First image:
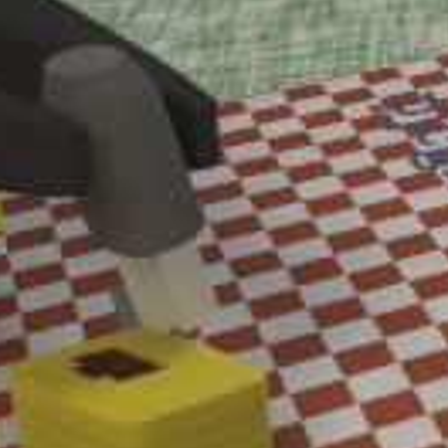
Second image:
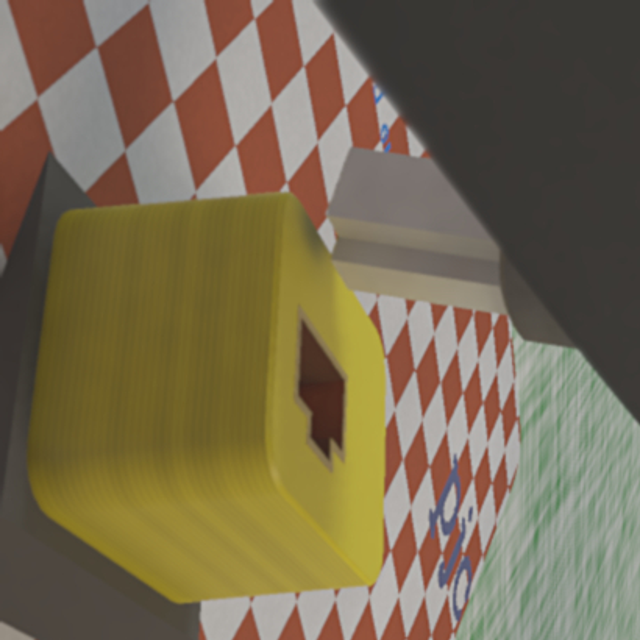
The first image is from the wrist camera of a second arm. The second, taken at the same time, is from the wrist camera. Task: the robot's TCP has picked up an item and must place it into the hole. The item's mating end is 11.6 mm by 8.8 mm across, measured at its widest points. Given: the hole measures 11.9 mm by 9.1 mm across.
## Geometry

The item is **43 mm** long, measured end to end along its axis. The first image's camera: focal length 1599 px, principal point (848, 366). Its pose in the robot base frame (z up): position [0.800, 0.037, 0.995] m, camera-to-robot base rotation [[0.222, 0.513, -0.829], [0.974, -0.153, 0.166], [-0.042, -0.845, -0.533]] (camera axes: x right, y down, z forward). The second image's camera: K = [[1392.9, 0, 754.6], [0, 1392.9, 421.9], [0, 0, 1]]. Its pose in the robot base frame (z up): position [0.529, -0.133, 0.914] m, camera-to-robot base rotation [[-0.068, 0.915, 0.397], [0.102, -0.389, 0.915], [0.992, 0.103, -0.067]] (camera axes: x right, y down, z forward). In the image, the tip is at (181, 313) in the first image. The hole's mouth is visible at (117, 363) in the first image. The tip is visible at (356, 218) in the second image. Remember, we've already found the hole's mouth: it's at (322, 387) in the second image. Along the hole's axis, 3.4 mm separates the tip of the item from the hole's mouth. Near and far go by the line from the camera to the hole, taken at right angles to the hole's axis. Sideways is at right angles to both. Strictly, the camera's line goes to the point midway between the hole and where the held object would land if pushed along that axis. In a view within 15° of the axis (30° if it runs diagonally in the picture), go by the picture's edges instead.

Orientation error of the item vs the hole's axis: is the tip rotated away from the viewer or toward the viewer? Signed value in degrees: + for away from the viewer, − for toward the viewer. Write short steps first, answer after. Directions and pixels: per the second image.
If it were straight, the item would be seen about 76° from end-on
It's seen about 68° from end-on
Its rear end leans 76 - 68 = 8° toward the viewer, so its tip points away from the viewer
Answer: 8
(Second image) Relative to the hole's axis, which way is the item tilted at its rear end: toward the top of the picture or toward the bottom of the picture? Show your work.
Tip at (356, 218)
10 mm back along its center line: (470, 236)
If it were straight, that would be at (474, 208)
The difference has a component of 28.2 px toward the bottom of the picture
At about 12.04 px/mm, that's 28.2 / 12.04 = 2.3 mm
Its rear end leans asin(2.3 / 10) = 13° that way, so its tip points toward the top of the picture
Answer: Down
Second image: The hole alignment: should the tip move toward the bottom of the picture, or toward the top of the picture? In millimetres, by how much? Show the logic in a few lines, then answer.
Tip at (356, 218), hole at (322, 387)
Gap along the axis ≈ 3.4 mm
Pushed straight in, it lands at (315, 222)
Its miss has a component of 165.5 px toward the top of the picture
Scale that way ≈ 12.07 px/mm
Offset = 165.5 / 12.07 = 13.7 mm
Answer: Down, 13.7 mm
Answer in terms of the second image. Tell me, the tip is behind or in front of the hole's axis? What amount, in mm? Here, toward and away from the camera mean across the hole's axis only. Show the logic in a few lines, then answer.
The second image: tip at (356, 218), hole at (322, 387)
The first image: tip at (181, 313), hole at (117, 363)
Let g be the gap along the axis, d the offset away from the second image's camera, and s the offset downward in the second image
s ≈ -13.7 mm
In the second image it looks 4.2 mm out along the axis: 0.96 g + 0.28 d + 0.02 s = 4.2
In the first image it looks 10.0 mm across the axis (right is positive): 0.88 d - 0.48 s = 10.0
Solving: g = 3.5 mm, d = 3.9 mm
Answer: Behind, 3.9 mm
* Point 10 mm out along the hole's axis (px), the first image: (110, 301)
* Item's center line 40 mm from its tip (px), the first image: (92, 82)
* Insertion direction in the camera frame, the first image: [-0.07, 0.92, 0.38]
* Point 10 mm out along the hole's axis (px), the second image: (443, 376)
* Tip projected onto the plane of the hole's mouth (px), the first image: (183, 333)
